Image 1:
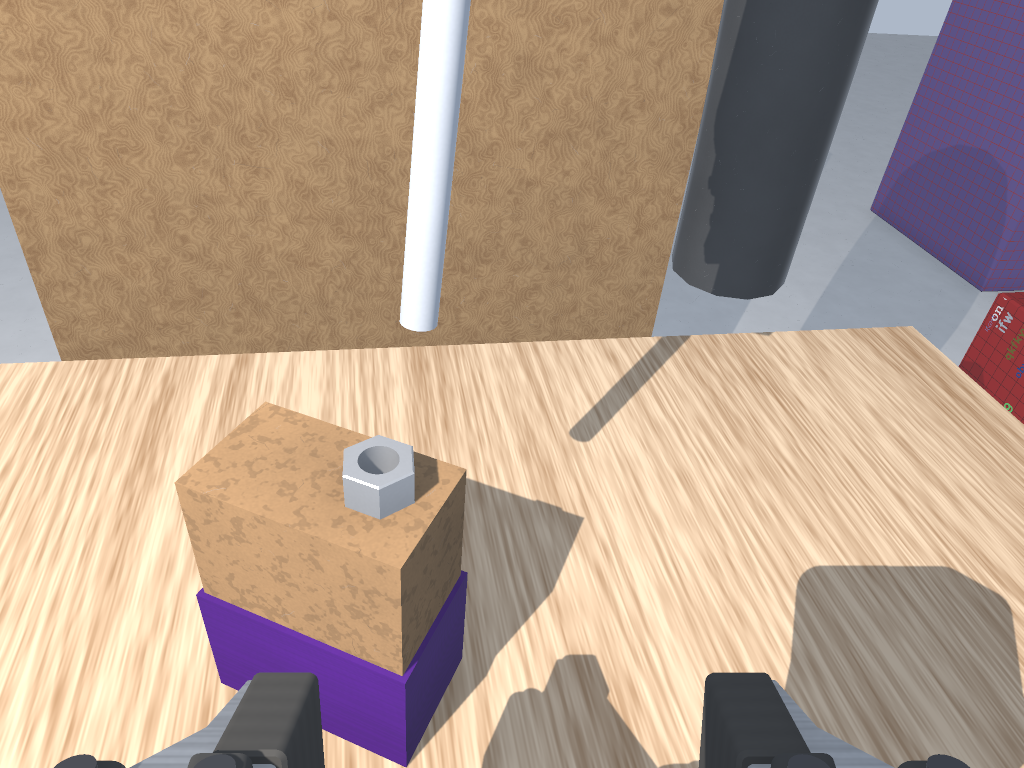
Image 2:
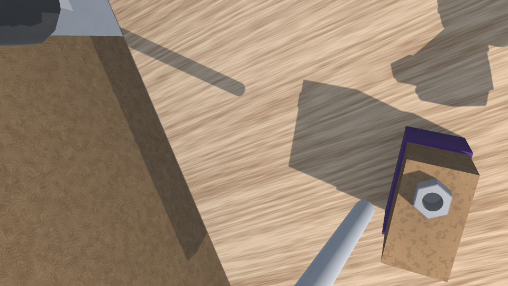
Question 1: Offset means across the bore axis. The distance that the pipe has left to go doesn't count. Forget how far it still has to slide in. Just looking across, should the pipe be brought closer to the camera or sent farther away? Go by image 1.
closer

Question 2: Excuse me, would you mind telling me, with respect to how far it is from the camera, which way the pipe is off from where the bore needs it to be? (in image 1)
Too far from the camera

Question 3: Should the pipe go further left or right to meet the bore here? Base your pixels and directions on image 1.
left

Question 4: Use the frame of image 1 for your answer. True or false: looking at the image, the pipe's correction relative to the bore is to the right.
False

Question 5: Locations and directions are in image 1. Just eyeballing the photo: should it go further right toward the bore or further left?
It should go further left.

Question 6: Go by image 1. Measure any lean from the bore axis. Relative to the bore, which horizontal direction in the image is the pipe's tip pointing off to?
Left

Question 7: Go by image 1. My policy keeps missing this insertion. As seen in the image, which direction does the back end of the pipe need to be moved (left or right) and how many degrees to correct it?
Left, 4 degrees

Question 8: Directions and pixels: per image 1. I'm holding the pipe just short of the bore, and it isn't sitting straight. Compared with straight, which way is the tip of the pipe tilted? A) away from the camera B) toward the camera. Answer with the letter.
B

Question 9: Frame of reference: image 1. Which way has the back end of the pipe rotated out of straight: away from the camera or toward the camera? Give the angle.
Away from the camera, 5°

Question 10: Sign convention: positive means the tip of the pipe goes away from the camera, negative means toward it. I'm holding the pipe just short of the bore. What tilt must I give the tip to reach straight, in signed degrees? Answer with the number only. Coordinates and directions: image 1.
5
